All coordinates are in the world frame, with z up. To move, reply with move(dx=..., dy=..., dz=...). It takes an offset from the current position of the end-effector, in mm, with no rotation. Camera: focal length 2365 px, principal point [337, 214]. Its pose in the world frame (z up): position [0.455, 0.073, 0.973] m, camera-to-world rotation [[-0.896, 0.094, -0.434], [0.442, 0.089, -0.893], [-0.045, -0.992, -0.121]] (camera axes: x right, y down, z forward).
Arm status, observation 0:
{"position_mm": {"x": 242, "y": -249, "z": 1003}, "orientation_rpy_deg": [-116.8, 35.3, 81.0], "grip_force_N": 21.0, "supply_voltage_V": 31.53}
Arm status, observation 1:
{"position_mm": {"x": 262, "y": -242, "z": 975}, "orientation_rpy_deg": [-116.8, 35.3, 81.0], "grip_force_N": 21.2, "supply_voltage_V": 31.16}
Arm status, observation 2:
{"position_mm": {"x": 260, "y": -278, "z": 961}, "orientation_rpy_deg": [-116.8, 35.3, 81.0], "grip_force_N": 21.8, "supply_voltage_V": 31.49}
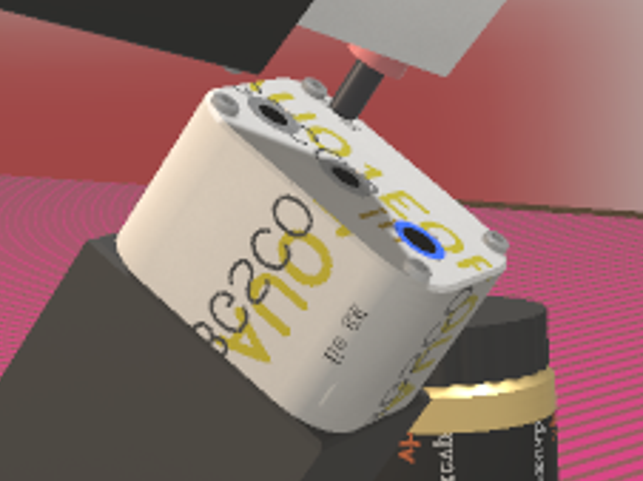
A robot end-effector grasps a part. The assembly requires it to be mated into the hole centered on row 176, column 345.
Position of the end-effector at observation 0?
{"x": 242, "y": -249, "z": 1003}
